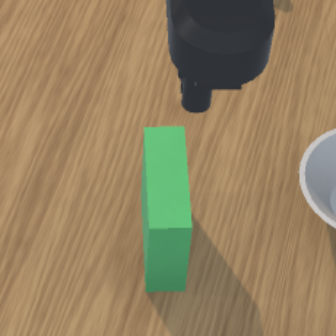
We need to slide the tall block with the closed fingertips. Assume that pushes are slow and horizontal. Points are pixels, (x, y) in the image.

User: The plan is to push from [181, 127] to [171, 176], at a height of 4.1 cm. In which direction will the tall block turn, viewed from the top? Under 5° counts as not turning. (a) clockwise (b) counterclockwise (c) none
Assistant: c
